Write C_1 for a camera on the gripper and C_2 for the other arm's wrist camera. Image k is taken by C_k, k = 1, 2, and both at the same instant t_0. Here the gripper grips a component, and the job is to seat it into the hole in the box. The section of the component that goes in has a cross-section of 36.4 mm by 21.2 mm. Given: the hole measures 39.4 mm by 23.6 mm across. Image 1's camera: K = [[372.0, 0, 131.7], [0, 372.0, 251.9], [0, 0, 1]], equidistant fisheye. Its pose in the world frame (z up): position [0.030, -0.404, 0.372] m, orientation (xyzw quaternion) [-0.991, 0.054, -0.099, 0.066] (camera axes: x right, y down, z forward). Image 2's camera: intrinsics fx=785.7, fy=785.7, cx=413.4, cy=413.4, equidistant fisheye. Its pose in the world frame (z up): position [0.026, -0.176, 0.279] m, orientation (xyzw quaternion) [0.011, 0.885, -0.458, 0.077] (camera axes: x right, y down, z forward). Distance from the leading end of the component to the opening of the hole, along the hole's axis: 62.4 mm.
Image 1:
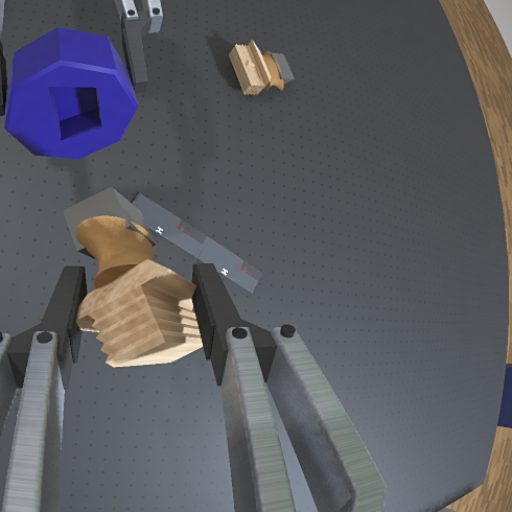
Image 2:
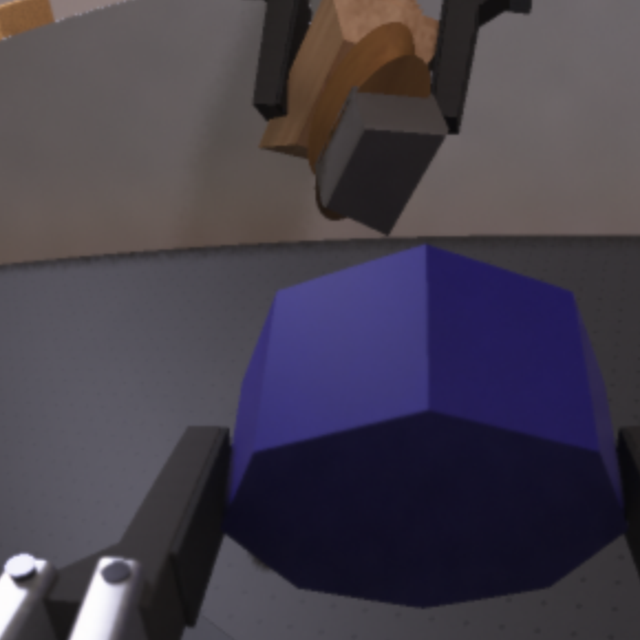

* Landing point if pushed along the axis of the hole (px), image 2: (372, 370)
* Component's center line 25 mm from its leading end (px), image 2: (365, 126)
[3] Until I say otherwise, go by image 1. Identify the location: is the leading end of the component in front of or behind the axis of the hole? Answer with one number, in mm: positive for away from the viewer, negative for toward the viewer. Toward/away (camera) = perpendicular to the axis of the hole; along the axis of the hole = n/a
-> 2
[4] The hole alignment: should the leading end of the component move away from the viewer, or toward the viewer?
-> Toward
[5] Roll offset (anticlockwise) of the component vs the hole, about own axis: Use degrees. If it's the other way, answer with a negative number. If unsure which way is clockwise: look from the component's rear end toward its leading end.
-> 26
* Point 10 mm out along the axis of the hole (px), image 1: (78, 124)
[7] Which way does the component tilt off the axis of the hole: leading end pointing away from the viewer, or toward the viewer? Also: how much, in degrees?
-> 0°
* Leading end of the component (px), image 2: (381, 178)
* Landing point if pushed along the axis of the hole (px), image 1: (89, 113)
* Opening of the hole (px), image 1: (77, 111)
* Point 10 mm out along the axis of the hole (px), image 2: (404, 325)
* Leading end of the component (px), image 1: (105, 210)
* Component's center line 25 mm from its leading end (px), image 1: (127, 260)
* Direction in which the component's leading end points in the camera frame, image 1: [-0.37, -0.83, 0.41]
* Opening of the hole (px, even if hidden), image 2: (404, 363)
